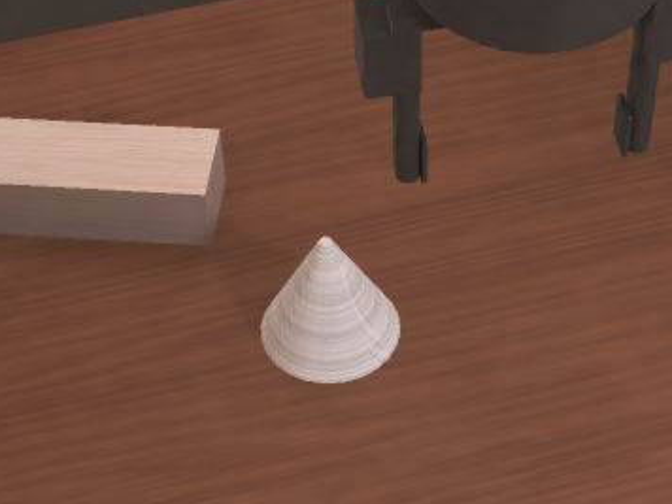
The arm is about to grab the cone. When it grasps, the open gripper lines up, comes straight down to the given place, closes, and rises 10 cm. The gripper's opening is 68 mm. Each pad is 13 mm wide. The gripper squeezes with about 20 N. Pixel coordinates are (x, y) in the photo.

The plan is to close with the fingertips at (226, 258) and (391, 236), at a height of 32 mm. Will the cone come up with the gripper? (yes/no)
no
